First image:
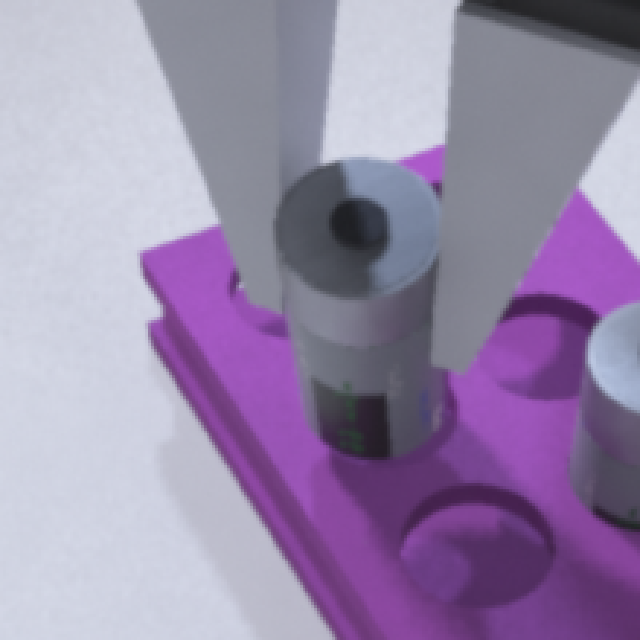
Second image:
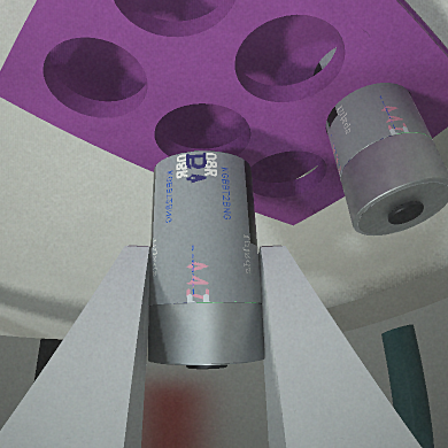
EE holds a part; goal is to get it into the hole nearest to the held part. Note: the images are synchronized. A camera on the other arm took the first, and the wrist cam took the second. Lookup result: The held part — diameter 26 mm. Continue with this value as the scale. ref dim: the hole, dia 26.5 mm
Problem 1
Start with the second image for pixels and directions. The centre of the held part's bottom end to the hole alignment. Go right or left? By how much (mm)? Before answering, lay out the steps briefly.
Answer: Leading end at (202,171), hole at (202,137)
Gap along the axis ≈ 8.6 mm
Pushed straight in, it lands at (202,146)
Its miss has a component of 0.4 px left
Scale that way ≈ 3.61 px/mm
Offset = 0.4 / 3.61 = 0.1 mm
Answer: right, 0.1 mm

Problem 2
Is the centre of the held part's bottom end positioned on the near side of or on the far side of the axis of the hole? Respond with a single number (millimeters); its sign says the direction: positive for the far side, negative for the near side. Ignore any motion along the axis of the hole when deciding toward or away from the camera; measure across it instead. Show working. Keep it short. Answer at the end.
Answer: The second image: leading end at (202,171), hole at (202,137)
The first image: leading end at (375,395), hole at (384,409)
Let g be the gap along the axis, d the offset away from the second image's camera, and s the offset to the right in the second image
s ≈ -0.1 mm
In the second image it looks 9.4 mm out along the axis: 0.77 g + 0.64 d = 9.4
In the first image it looks 2.5 mm out along the axis: 0.64 g - 0.71 d - 0.29 s = 2.5
Solving: g = 8.6 mm, d = 4.3 mm
Answer: 4.3

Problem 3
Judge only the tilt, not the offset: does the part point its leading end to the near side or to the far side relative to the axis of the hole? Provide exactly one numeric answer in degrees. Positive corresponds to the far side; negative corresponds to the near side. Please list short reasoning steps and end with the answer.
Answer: If it were straight, the part would be seen about 55° from end-on
It's seen about 66° from end-on
Its rear end leans 66 - 55 = 11° to the far side, so its leading end points to the near side
Answer: -11

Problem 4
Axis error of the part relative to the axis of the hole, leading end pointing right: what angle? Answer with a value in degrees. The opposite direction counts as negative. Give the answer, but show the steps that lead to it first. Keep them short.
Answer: Leading end at (202,171)
50 mm back along its center line: (206,362)
If it were straight, that would be at (204,361)
The difference has a component of 2.6 px right
At about 4.72 px/mm, that's 2.6 / 4.72 = 0.6 mm
Its rear end leans asin(0.6 / 50) = 1° that way, so its leading end points left
Answer: -1
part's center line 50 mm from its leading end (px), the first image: (359,225)
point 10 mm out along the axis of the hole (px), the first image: (385,373)
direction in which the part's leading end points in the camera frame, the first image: [0.01, 0.42, 0.91]
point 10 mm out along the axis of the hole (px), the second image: (202,166)
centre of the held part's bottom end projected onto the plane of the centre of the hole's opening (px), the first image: (374,427)

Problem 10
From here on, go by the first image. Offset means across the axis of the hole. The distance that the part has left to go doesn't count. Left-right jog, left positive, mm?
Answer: -1.8 mm

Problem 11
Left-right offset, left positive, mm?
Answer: 1.8 mm
